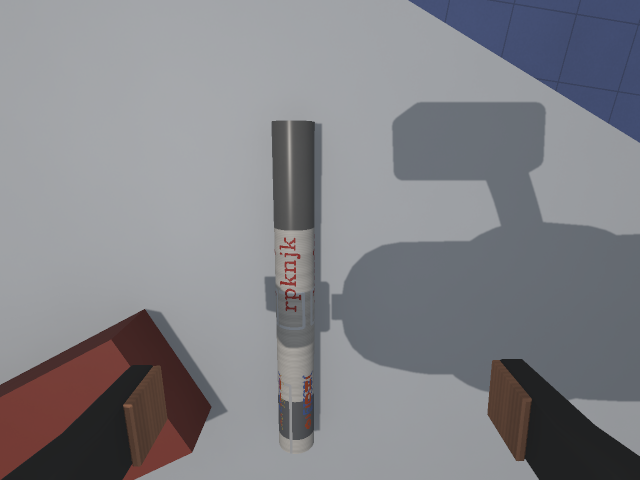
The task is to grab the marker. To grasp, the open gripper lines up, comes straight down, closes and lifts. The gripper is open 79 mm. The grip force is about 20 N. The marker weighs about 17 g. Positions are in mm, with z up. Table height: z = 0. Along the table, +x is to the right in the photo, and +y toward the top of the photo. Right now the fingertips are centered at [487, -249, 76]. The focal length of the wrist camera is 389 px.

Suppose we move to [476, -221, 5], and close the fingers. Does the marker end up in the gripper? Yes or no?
Yes

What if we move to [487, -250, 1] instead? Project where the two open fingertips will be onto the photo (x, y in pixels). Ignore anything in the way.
[233, 289] and [415, 286]

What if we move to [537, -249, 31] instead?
[354, 315] and [577, 311]

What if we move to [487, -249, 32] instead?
[213, 316] and [436, 312]
